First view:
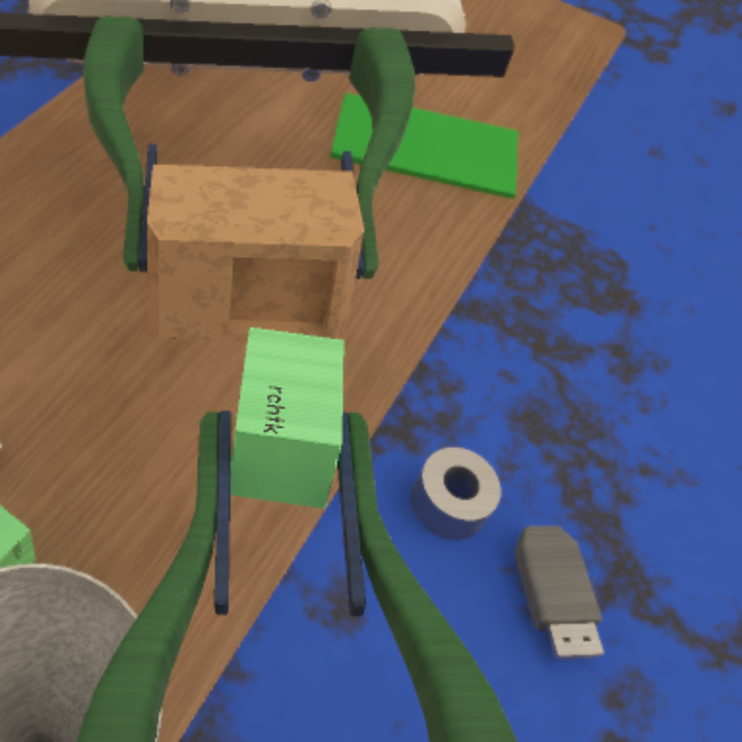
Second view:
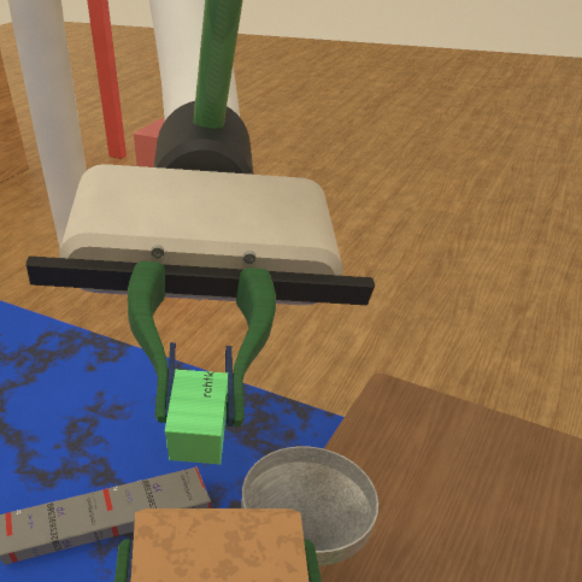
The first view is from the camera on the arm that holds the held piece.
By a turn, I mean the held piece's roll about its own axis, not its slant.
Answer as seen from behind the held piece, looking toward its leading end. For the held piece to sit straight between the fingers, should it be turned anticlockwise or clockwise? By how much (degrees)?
anticlockwise, 5.4°
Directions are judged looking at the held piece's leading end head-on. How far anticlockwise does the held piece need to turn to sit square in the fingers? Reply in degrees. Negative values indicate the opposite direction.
-5.4
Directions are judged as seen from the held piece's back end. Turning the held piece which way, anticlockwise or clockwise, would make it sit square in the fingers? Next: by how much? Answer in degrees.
anticlockwise, 5.4°
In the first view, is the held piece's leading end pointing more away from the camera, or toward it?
away
